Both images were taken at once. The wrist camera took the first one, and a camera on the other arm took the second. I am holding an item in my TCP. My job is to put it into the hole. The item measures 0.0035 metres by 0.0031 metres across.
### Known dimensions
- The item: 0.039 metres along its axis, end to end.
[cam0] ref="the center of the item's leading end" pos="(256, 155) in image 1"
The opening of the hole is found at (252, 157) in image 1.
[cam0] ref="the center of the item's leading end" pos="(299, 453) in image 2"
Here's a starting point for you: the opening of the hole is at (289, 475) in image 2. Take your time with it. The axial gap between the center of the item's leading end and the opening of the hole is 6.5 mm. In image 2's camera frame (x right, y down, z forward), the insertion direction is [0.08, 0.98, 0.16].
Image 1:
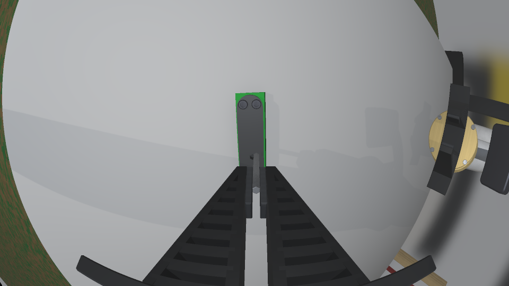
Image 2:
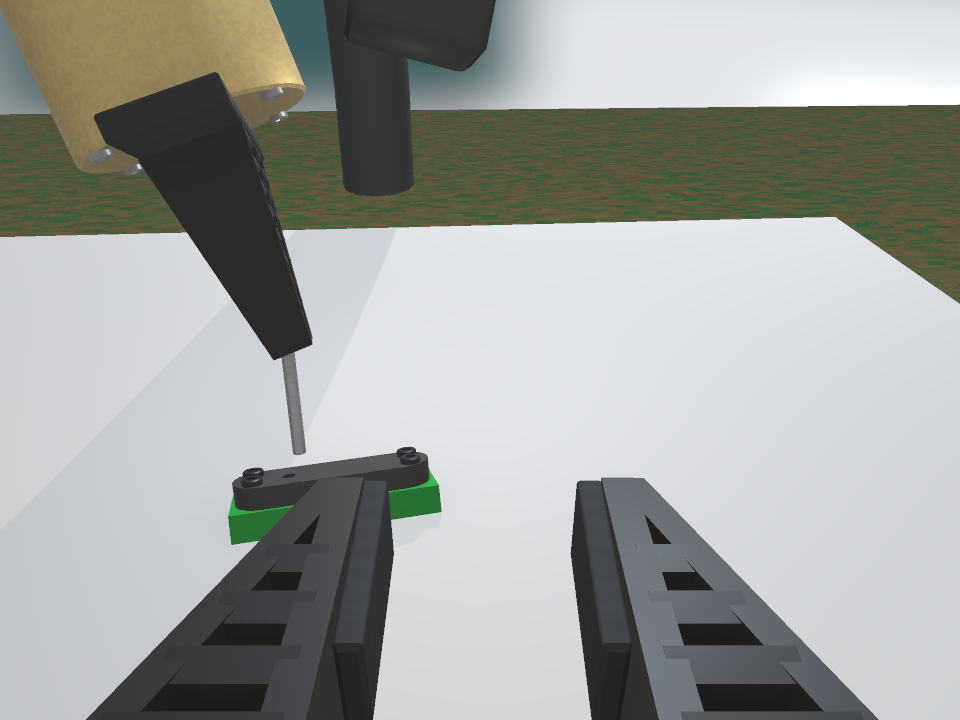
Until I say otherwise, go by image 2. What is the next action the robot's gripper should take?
Move the item 3.5 mm to the left and 2.6 mm further from the camera. Then slide it straight in.
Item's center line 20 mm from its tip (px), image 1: (256, 169)
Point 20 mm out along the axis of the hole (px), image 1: (251, 170)
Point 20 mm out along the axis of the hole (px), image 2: (280, 405)
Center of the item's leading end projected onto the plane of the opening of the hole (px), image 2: (302, 476)
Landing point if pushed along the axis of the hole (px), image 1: (256, 151)
